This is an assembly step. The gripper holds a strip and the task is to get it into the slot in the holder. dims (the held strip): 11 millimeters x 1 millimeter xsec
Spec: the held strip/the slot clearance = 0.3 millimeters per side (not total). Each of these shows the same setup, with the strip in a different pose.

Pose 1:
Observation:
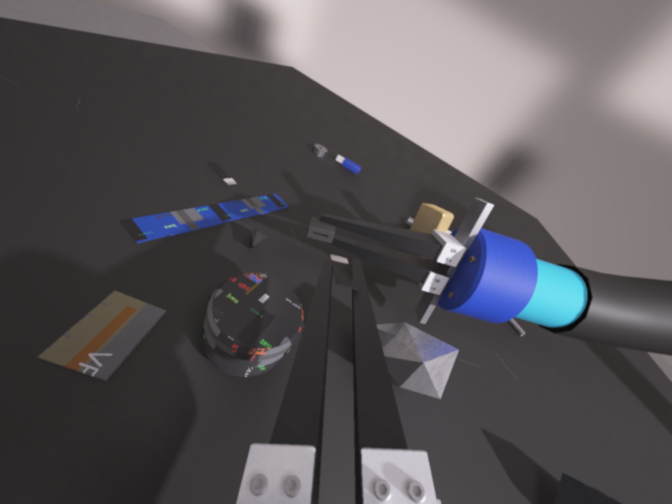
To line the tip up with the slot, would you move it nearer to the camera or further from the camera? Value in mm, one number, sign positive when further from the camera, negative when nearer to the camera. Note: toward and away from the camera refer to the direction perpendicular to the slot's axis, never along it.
-3.6
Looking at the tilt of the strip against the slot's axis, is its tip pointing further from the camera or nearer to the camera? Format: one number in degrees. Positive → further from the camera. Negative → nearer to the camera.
6.6
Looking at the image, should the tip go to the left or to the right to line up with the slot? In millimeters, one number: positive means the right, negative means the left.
-13.0
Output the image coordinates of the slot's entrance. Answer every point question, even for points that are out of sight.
(320, 234)

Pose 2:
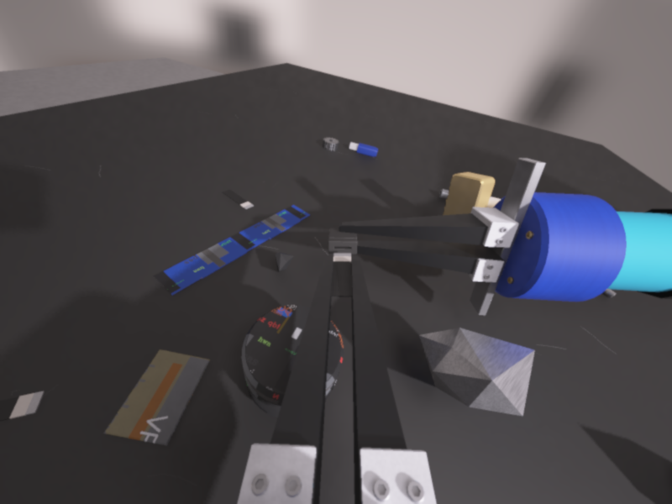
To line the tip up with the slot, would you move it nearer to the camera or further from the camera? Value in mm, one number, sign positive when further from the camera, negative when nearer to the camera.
0.0
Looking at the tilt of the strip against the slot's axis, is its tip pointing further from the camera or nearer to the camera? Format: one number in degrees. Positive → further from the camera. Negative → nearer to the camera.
0.0
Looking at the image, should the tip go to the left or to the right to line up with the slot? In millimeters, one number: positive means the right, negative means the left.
0.0
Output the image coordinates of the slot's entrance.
(342, 248)

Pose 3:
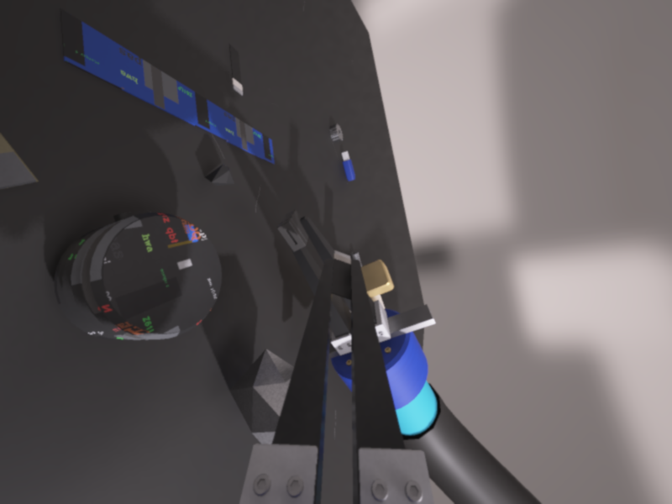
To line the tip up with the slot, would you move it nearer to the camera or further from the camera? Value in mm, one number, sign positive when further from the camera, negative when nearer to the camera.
-2.8
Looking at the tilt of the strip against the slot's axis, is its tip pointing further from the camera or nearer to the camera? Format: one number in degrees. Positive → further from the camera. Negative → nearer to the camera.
0.3
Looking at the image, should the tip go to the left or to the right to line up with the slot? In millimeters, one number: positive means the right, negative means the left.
-34.2
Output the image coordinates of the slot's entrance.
(291, 237)

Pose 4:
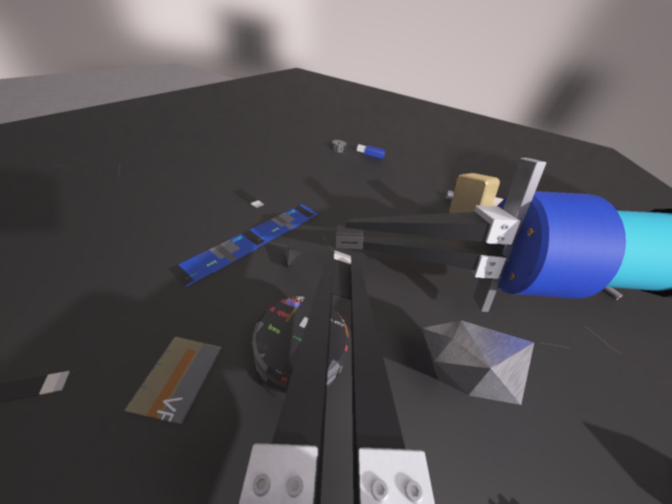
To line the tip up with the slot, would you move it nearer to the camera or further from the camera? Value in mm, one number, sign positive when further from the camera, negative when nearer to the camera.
0.2
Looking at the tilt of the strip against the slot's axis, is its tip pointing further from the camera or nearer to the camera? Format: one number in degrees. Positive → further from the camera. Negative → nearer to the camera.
-0.6
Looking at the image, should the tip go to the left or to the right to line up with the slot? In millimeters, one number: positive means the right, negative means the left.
4.0
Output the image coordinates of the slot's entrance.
(349, 243)

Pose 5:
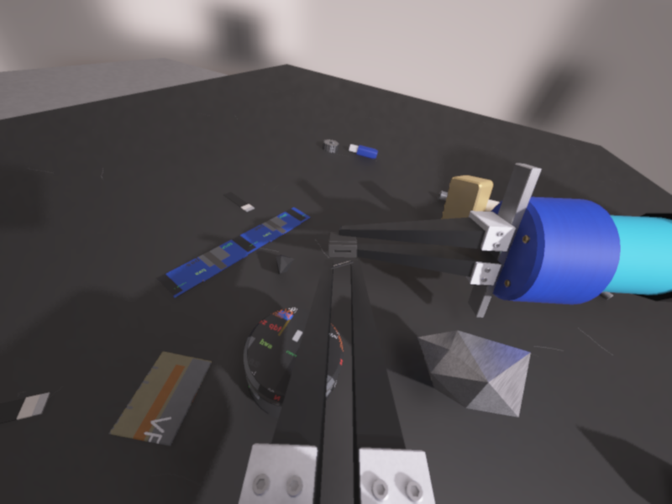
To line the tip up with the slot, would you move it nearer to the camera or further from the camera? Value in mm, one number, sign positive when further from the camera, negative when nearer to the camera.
-2.6
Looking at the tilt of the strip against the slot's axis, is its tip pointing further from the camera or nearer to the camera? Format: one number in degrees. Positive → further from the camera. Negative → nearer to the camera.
29.6
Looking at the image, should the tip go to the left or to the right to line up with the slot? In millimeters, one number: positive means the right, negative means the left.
-0.1
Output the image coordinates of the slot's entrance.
(342, 251)
